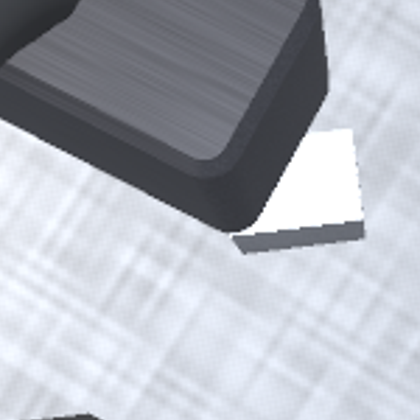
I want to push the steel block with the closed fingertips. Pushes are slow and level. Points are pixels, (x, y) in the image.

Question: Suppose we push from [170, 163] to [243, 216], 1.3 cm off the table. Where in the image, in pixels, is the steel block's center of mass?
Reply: [295, 193]

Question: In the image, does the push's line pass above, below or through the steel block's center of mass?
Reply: Below it

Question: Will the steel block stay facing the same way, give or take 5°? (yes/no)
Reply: no
